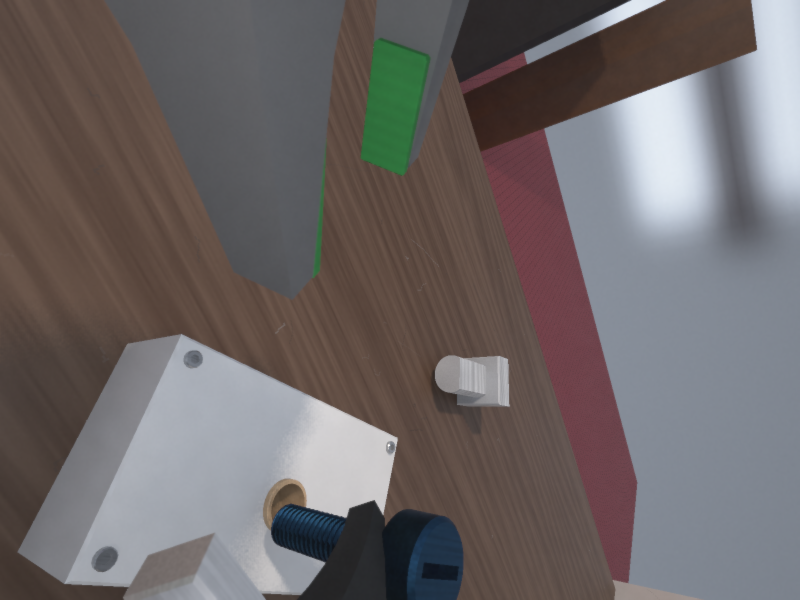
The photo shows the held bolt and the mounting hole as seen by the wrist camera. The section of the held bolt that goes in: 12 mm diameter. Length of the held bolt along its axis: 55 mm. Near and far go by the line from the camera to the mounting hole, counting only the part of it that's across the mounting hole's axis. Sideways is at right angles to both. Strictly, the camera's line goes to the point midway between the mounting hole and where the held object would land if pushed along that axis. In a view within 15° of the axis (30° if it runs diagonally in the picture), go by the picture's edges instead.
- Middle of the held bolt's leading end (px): (286,524)
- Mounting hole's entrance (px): (288,506)
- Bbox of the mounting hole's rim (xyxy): [271, 483, 304, 529]
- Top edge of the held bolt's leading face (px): (292,504)
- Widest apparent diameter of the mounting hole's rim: 47 px
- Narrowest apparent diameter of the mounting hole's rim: 31 px
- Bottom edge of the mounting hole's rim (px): (281,529)
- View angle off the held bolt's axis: 41.4 degrees
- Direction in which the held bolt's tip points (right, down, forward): [-0.79, 0.11, 0.60]
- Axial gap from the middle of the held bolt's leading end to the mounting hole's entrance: 6.8 mm
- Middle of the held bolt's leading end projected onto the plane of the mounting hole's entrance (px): (272,521)
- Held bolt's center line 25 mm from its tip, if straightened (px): (346,539)

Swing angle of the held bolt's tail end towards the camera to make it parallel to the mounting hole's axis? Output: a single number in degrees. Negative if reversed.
-0.4

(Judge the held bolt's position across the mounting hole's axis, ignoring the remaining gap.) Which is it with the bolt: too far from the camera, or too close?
Too close to the camera, 4.7 mm.

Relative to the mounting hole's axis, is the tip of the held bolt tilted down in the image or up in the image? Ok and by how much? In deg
1.8 degrees up

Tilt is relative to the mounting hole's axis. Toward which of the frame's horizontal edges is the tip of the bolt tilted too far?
Toward the top edge
